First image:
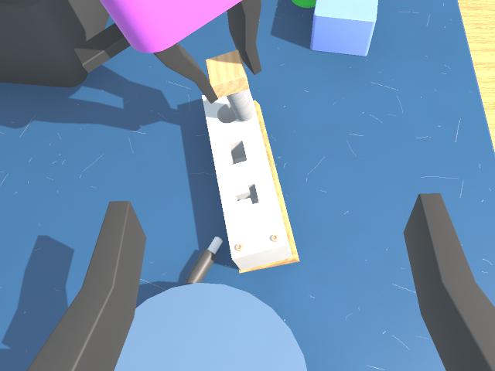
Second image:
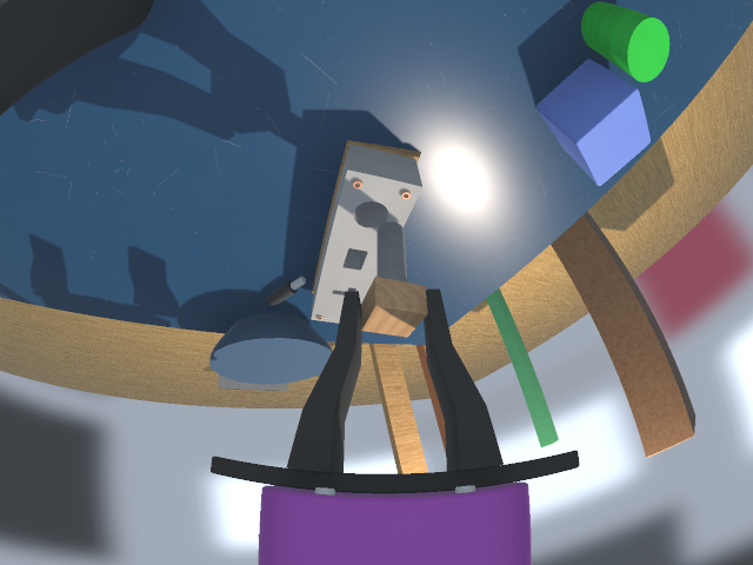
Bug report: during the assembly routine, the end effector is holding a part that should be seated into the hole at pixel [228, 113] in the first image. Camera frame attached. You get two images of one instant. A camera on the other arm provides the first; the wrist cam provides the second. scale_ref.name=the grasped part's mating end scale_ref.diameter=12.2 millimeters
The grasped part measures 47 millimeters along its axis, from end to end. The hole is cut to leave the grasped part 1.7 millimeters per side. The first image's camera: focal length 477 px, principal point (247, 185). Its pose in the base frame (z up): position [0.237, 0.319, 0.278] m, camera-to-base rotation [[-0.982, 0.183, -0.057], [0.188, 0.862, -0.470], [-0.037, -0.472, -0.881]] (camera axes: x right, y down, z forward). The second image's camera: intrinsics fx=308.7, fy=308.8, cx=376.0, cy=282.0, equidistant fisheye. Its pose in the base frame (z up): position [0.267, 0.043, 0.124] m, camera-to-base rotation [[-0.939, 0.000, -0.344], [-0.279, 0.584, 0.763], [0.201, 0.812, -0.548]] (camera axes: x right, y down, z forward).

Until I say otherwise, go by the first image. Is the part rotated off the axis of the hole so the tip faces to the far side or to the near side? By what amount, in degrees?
1° to the far side
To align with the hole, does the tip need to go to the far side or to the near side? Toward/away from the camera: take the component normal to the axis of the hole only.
Far side
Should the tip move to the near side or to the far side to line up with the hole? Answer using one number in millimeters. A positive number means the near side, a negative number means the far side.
-6.8
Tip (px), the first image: (245, 113)
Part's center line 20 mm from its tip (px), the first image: (236, 95)
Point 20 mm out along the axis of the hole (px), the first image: (220, 95)
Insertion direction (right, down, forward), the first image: [0.21, 0.43, 0.88]
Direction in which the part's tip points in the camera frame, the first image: [0.24, 0.40, 0.88]
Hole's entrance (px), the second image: (371, 215)
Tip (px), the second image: (390, 231)
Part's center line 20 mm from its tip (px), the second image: (391, 265)
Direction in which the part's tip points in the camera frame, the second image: [0.01, -0.81, 0.59]
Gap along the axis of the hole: 2.3 mm
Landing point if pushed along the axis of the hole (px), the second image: (390, 228)
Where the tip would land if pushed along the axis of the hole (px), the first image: (245, 115)
